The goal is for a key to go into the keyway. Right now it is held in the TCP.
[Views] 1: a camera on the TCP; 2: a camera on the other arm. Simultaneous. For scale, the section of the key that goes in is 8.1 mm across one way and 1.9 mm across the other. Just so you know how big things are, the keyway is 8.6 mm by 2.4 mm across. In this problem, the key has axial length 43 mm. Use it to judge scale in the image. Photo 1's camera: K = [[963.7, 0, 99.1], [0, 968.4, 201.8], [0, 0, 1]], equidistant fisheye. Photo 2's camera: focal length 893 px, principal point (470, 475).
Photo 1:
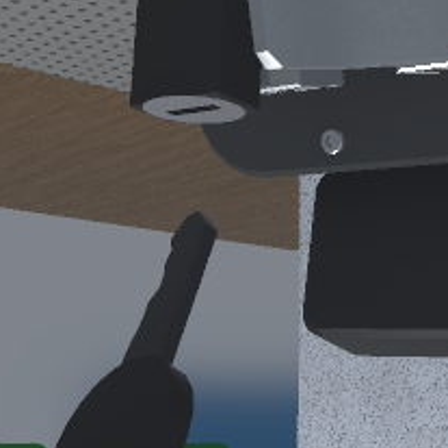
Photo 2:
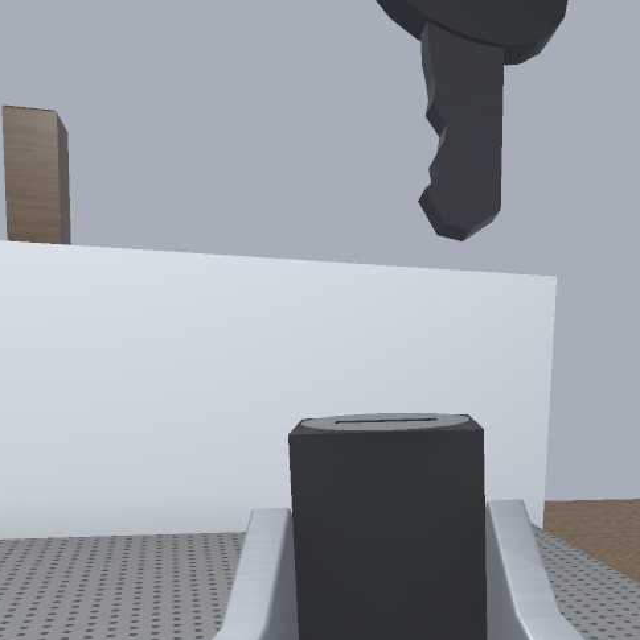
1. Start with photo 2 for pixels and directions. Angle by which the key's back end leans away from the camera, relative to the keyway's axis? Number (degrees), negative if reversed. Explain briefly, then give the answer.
If it were straight, the key would be seen about 96° from end-on
It's seen about 125° from end-on
Its back end leans 125 - 96 = 29° further from the camera, so its leading end points nearer to the camera
So: 29

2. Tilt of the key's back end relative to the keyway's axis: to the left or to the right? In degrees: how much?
right, 4°

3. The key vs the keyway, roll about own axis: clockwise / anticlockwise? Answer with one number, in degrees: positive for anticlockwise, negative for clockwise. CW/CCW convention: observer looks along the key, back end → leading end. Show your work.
Across its leading end, its midline runs from (440, 229) to (466, 236)
Matched to the keyway, that would run from (440, 231) to (467, 233)
So it's rolled about 17° anticlockwise
So: 17

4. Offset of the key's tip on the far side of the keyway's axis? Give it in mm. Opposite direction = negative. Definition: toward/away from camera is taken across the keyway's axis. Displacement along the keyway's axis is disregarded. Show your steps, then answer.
Photo 2: leading end at (453, 232), keyway at (386, 421)
Photo 1: leading end at (198, 217), keyway at (193, 109)
Let g be the gap along the axis, d the offset away from photo 2's camera, and s the offset to the right in photo 2
s ≈ 6.3 mm
In photo 2 it looks 16.5 mm out along the axis: 1.0 g + 0.1 d = 16.5
In photo 1 it looks 1.4 mm across the axis (right is positive): -0.6 d + 0.8 s = 1.4
Solving: g = 15.9 mm, d = 6.1 mm
So: 6.1
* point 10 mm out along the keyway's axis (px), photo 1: (189, 182)
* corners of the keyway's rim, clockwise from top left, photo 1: (164, 111), (213, 104), (224, 108), (175, 115)
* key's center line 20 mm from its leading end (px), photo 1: (148, 355)
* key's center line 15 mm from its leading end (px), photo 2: (459, 98)
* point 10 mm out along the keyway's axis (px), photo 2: (382, 300)
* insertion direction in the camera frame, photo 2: [0.02, 0.99, 0.16]
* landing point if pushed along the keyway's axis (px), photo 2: (457, 412)
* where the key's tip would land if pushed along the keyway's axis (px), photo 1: (205, 93)
